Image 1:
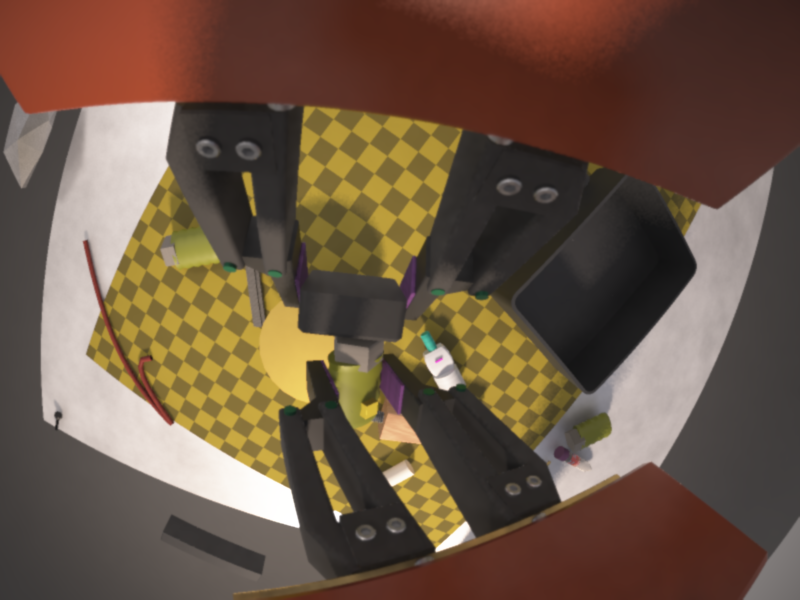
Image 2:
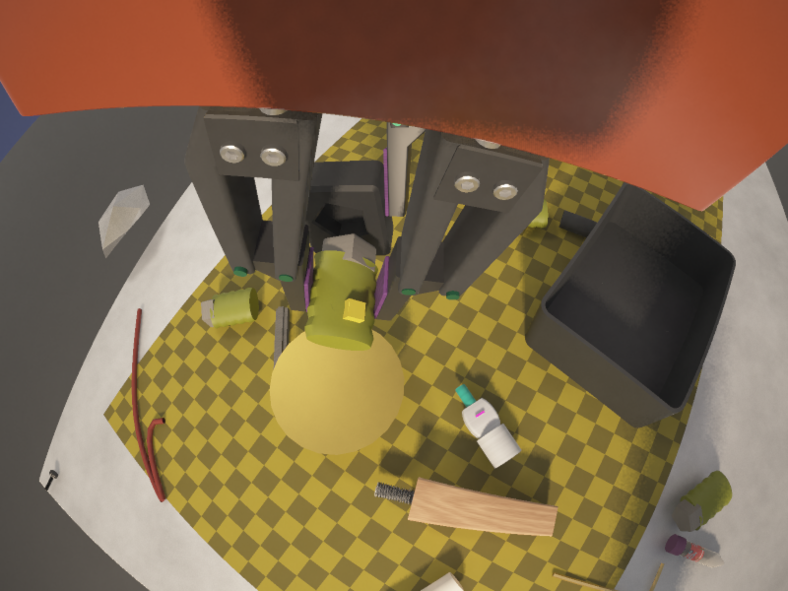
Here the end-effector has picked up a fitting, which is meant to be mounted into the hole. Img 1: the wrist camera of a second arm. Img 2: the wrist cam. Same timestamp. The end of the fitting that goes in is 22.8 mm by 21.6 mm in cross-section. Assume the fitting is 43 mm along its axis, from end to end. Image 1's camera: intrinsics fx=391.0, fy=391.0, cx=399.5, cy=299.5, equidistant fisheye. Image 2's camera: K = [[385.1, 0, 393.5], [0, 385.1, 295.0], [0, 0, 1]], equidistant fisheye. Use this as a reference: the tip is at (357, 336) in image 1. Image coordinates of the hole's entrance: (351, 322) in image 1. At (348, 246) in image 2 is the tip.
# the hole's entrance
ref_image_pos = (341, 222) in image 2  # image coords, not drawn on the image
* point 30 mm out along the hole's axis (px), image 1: (344, 388)
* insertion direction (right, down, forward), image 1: [0.14, -0.97, -0.22]
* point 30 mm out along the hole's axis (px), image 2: (327, 283)
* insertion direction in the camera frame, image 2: [0.10, -0.88, 0.46]
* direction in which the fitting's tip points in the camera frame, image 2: [0.04, -0.93, 0.38]
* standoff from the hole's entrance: 7.9 mm
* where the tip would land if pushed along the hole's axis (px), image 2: (351, 231)
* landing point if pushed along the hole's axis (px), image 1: (359, 319)
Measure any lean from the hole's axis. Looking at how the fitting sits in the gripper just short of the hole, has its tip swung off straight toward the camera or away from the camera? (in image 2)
Its tip has swung 5° toward the camera.
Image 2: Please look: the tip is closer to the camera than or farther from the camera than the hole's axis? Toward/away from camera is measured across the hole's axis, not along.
farther
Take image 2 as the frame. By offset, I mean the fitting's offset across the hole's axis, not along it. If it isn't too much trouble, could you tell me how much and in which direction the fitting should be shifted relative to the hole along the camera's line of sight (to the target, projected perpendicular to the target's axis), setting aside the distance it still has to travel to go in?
5.1 mm toward the camera
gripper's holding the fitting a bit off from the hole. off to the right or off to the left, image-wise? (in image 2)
to the right
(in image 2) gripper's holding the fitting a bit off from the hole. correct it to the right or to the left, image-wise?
to the left
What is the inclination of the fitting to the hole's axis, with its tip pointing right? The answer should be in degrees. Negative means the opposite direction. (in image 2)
-5
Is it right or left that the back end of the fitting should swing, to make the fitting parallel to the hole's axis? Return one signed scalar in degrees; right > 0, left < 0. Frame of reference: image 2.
-5
